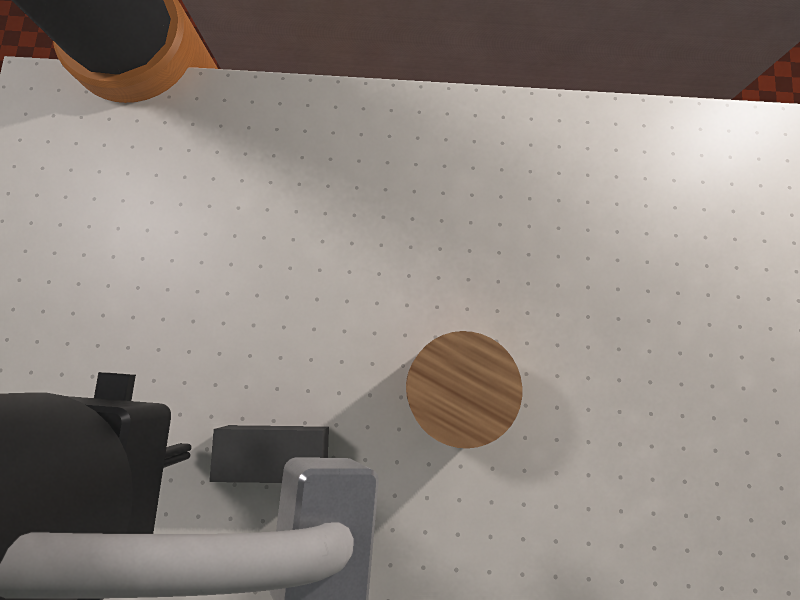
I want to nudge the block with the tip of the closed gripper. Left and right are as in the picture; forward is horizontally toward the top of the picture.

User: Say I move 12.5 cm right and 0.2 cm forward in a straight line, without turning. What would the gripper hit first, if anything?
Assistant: The block
